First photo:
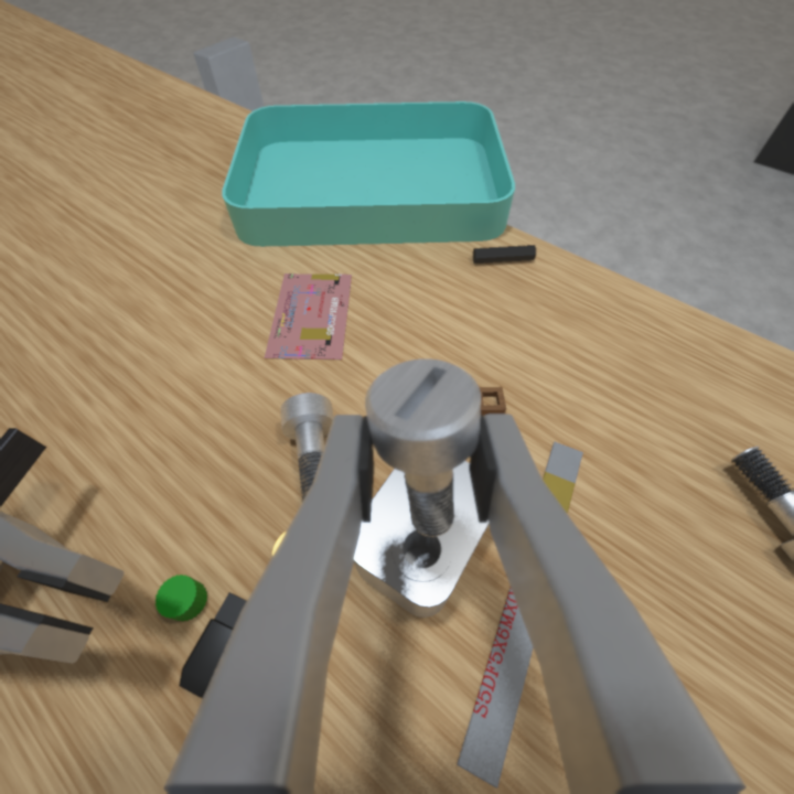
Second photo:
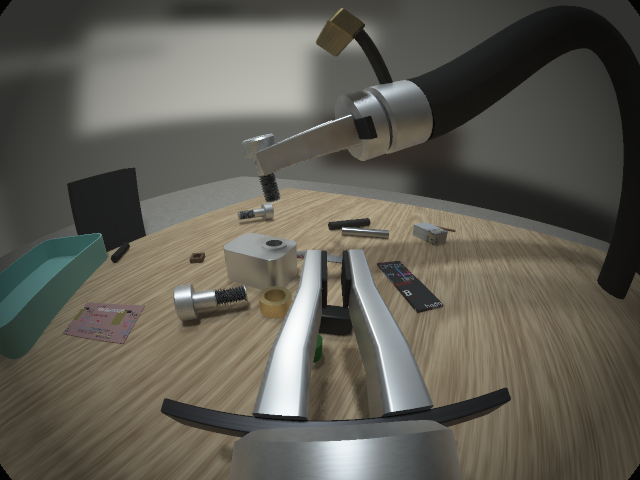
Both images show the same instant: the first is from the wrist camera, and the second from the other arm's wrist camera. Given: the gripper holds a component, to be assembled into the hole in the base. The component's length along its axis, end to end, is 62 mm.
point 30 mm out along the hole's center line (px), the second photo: (272, 215)
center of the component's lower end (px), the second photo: (273, 199)
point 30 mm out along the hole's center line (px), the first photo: (425, 528)
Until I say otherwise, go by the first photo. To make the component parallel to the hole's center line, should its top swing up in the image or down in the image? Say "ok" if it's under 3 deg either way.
down
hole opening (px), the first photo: (422, 548)
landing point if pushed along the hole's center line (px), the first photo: (426, 549)
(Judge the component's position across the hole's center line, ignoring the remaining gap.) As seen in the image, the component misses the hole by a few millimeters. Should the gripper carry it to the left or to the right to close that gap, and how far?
To the left, 2 mm
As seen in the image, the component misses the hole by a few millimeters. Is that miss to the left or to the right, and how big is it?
To the right, 2 mm
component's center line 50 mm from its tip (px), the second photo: (260, 150)
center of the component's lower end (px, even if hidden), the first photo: (432, 517)
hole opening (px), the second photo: (274, 243)
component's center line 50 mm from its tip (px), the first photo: (424, 423)
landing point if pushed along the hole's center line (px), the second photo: (274, 242)
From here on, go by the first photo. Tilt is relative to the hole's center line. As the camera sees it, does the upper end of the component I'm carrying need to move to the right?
Yes
